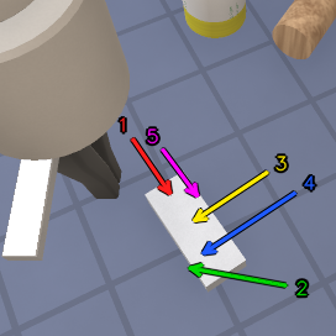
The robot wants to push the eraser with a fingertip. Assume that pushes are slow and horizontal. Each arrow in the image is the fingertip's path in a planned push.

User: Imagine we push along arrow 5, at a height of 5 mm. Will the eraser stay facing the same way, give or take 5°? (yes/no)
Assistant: no
